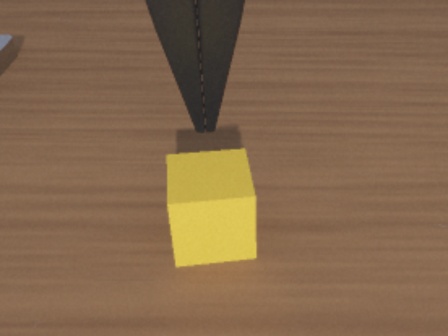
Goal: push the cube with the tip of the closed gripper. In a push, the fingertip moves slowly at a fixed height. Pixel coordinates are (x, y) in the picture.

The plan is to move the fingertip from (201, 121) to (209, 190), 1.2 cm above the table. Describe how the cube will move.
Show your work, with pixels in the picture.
In the picture, it goes mostly down.
The center of mass is at (211, 206).
The push's line passes through the center of mass.
Pushing down, through the center of mass, slides it with almost no turn.
Answer: It slides along with almost no turn.
